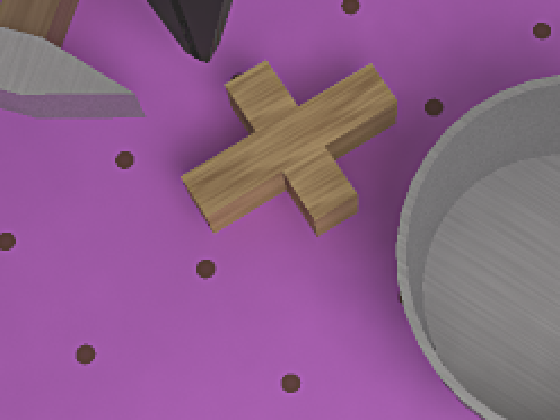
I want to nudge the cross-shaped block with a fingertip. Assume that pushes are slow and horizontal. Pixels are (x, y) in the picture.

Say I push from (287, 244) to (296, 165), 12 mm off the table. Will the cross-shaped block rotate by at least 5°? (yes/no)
yes
